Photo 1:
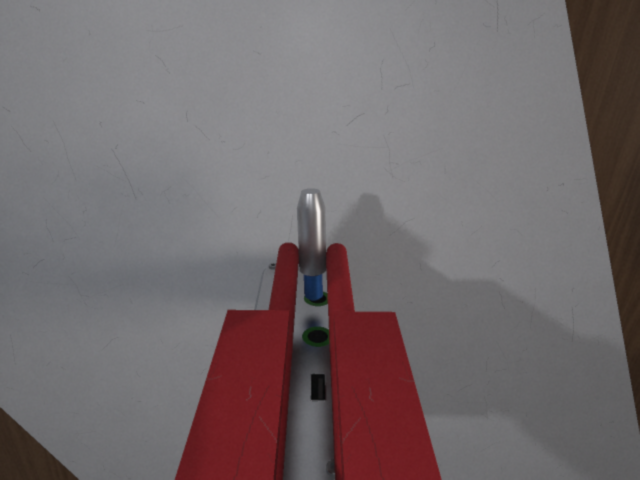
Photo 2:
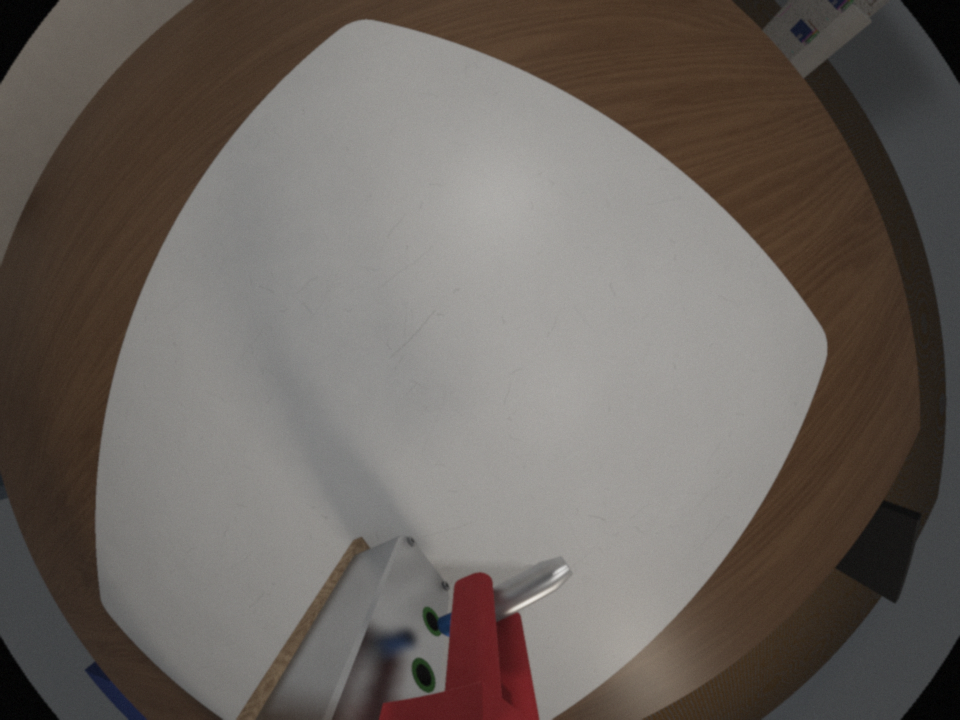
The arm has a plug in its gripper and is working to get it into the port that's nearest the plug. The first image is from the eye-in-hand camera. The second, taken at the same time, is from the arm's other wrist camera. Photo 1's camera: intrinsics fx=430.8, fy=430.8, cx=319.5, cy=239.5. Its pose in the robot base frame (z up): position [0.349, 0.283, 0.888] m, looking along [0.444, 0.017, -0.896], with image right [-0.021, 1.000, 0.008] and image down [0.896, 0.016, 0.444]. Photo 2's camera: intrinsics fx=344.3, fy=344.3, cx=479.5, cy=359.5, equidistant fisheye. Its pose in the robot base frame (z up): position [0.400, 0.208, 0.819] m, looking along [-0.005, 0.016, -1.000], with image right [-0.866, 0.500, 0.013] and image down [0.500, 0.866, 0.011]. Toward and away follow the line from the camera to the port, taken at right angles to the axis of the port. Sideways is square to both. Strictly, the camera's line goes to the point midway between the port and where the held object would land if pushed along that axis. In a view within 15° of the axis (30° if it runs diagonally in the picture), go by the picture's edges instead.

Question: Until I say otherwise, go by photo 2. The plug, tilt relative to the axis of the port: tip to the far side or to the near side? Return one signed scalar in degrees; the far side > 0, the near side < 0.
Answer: -0.5
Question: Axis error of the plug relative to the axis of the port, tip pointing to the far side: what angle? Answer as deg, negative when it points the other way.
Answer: -0.5
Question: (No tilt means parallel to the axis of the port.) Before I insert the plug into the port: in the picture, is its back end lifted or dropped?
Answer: Lifted
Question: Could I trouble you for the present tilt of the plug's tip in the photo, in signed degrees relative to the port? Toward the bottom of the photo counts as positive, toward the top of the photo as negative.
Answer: +3.2°
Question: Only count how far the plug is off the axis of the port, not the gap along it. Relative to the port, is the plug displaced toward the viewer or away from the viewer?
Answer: Toward the viewer
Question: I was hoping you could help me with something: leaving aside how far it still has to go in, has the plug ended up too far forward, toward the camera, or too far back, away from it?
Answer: forward
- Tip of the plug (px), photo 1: (313, 297)
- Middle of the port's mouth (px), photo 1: (317, 298)
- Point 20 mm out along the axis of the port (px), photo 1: (318, 261)
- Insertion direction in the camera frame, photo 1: [-0.02, 0.90, 0.44]
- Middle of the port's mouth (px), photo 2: (432, 621)
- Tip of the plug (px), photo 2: (442, 628)
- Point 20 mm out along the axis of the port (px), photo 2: (478, 604)
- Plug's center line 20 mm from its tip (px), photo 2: (490, 606)
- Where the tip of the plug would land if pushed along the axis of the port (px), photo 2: (427, 632)
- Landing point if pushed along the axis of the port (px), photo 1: (313, 308)
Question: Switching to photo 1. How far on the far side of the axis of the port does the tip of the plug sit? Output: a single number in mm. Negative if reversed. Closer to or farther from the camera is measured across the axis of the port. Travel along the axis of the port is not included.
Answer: -8.4
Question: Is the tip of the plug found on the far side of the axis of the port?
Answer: No
